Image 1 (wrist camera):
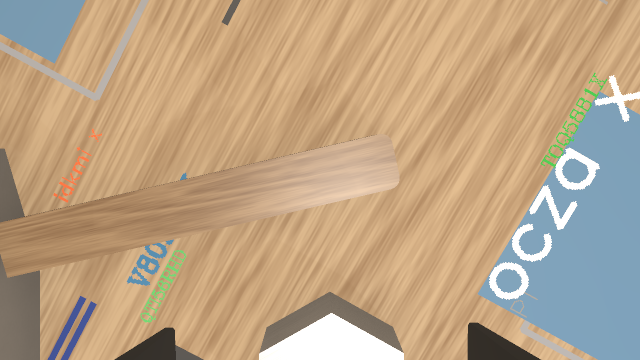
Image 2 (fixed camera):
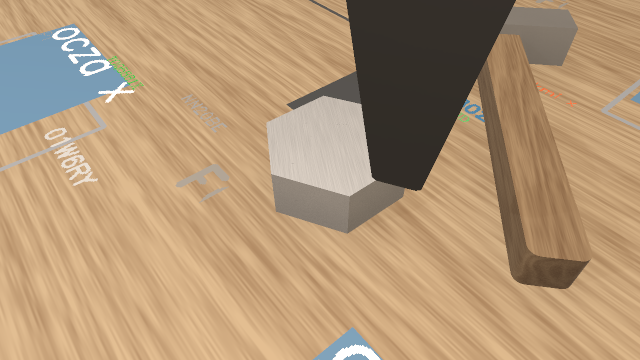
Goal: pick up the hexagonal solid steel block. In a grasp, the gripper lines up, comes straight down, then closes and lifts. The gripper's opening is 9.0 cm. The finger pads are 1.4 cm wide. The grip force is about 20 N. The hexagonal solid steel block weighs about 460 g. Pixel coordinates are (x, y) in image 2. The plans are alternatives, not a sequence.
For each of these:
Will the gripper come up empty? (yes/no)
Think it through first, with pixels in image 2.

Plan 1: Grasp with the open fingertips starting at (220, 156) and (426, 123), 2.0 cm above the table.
Way in: clear.
The fingers overlap it by 0.3 cm from their tips.
Width at the pads: 5.5 cm
Once gripped, the pads press on it head-on.
Weight: about 460 g
Center of mass: (334, 159), 0.4 cm horizontally from the middle of where it's gripped
The pads can hold that.
Answer: no

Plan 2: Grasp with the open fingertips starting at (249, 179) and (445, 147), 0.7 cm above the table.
Way in: clear.
The fingers overlap it by 1.6 cm from their tips.
Width at the pads: 5.5 cm
Once gripped, the pads press on it head-on.
Weight: about 460 g
Center of mass: (334, 159), 0.1 cm horizontally from the middle of where it's gripped
The pads can hold that.
Answer: no
